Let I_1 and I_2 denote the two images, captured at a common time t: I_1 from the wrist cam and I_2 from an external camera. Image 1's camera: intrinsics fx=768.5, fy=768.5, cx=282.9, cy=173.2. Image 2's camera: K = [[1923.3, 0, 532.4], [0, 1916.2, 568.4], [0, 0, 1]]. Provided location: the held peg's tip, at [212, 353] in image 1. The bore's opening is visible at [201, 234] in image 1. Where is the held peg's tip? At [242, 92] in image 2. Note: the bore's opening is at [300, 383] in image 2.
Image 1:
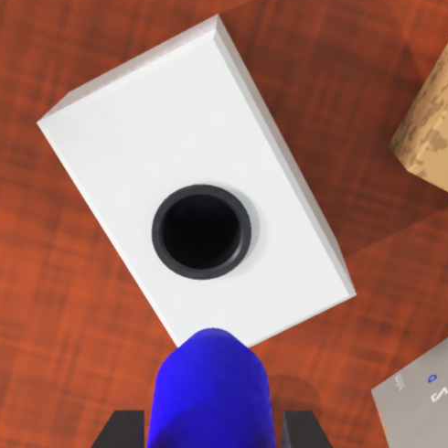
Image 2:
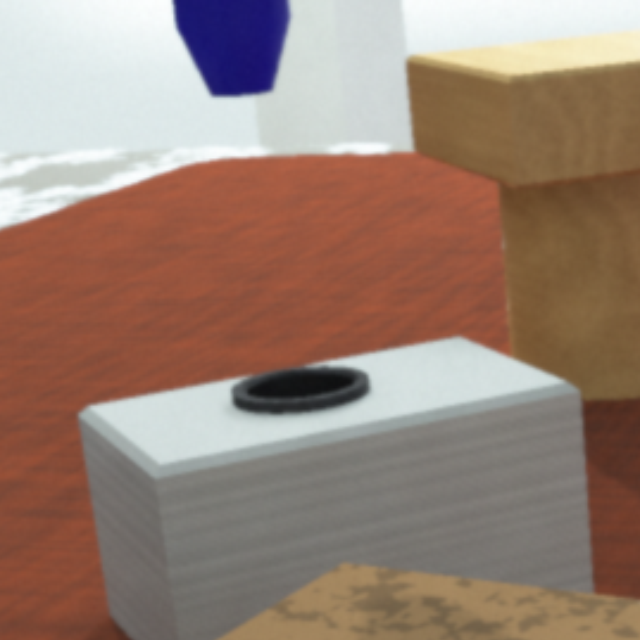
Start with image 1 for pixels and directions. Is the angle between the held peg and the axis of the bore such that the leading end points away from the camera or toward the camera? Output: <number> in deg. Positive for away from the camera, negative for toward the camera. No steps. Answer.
0
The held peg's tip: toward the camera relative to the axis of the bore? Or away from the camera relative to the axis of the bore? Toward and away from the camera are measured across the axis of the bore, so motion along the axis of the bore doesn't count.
away
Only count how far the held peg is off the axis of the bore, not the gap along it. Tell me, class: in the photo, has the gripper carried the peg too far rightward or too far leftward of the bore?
It has carried it too far rightward.
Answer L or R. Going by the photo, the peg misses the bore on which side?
R
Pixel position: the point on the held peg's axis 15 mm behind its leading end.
[211, 419]
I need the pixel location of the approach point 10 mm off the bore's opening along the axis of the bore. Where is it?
[199, 256]
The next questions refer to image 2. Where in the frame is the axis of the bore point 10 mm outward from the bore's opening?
[291, 308]
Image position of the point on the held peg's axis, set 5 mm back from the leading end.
[236, 50]
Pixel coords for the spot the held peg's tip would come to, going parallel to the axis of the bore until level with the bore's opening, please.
[278, 389]
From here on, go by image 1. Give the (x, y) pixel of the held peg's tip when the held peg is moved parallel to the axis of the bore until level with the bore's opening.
[216, 247]
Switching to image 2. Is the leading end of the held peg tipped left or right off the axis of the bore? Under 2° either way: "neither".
neither
